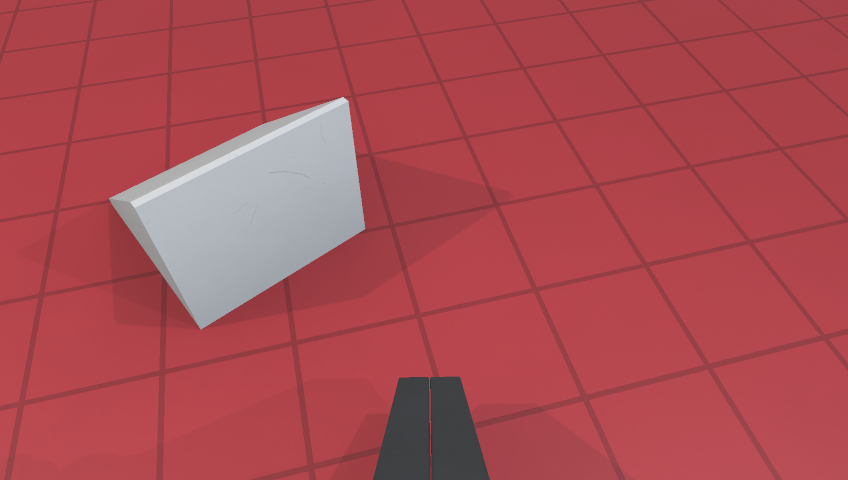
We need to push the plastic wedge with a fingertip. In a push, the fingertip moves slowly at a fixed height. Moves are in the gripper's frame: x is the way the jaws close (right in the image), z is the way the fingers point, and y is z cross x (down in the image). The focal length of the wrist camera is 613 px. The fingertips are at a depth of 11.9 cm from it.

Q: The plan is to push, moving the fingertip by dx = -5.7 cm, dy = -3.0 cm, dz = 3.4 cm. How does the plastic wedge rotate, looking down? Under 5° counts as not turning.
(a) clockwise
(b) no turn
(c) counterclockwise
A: a

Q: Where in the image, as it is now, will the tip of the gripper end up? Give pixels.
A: (194, 243)

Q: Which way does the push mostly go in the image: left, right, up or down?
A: left

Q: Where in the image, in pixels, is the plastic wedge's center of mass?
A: (237, 195)

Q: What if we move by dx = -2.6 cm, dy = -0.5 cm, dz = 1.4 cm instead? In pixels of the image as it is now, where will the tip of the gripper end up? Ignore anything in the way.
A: (311, 369)
